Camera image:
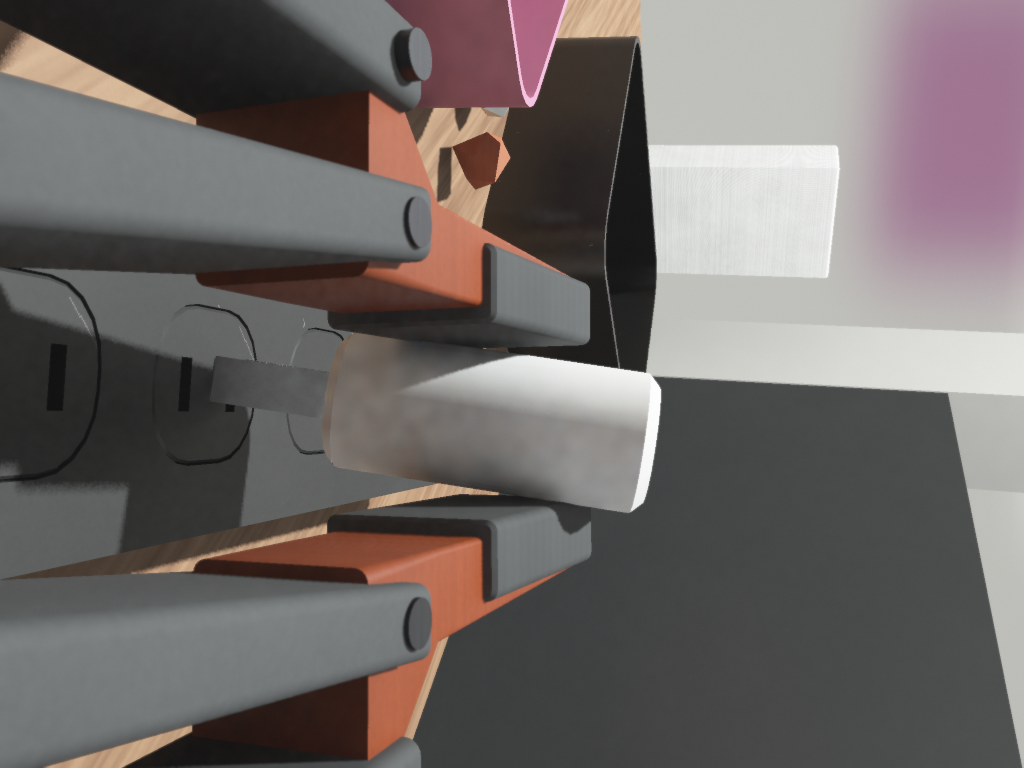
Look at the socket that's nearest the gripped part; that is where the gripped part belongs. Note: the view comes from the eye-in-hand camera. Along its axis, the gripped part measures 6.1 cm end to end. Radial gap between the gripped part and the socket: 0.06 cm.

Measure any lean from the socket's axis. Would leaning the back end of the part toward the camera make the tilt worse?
No

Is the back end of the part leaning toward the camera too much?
No

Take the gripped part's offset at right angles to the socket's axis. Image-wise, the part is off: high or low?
High

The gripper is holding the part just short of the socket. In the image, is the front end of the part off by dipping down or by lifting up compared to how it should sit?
up

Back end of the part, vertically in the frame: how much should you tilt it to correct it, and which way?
5.0°, up
